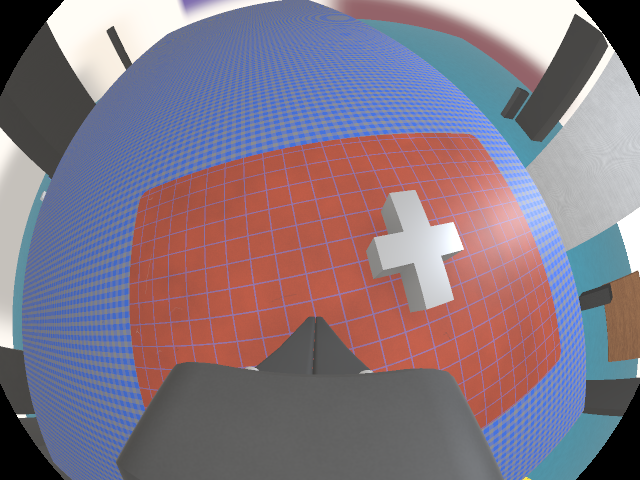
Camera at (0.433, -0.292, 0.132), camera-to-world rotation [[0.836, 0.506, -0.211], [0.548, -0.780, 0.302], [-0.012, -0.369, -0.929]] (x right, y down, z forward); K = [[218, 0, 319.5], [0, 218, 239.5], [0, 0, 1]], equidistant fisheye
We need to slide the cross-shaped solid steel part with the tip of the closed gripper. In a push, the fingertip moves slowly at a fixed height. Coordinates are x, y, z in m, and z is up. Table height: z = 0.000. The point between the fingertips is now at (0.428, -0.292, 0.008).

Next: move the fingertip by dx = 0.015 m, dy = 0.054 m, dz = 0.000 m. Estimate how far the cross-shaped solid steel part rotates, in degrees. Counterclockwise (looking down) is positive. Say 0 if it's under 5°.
-7

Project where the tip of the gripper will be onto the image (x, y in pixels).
(384, 255)
